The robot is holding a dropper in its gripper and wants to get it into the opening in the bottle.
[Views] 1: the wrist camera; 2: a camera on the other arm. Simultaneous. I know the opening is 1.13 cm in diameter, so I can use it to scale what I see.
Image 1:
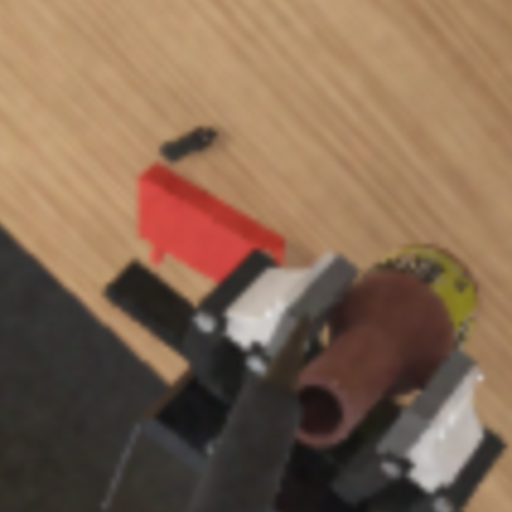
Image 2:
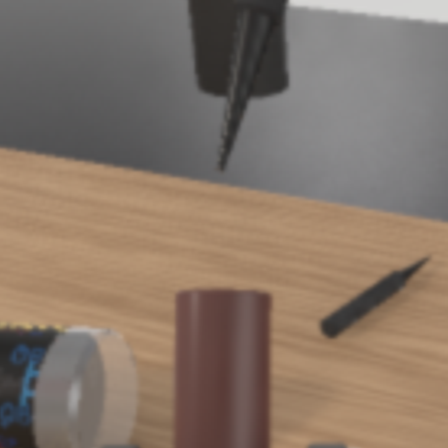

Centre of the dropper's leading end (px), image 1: [305, 316]
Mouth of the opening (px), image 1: [316, 411]
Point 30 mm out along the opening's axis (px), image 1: [258, 470]
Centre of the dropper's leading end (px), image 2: [220, 170]
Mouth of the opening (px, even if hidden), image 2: [224, 292]
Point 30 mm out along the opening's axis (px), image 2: [226, 117]
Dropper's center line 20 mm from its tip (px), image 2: [243, 76]
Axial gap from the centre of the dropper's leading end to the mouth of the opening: 27 mm
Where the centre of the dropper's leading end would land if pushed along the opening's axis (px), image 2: [218, 305]
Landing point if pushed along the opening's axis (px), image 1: [355, 275]
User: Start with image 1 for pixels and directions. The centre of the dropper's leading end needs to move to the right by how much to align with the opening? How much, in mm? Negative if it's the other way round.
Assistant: -10
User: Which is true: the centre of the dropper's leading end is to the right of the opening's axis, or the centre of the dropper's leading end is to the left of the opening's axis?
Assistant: Right
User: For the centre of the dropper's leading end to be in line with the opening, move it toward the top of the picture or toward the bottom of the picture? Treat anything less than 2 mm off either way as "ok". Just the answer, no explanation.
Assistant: Down
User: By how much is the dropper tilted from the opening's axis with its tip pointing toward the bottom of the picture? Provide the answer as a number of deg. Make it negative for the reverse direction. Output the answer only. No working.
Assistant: -8.3
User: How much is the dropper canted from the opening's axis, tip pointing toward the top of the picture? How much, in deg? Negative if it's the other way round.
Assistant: 8.3
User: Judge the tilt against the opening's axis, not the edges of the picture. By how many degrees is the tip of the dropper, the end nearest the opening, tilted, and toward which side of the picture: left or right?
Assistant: 10.1° to the left
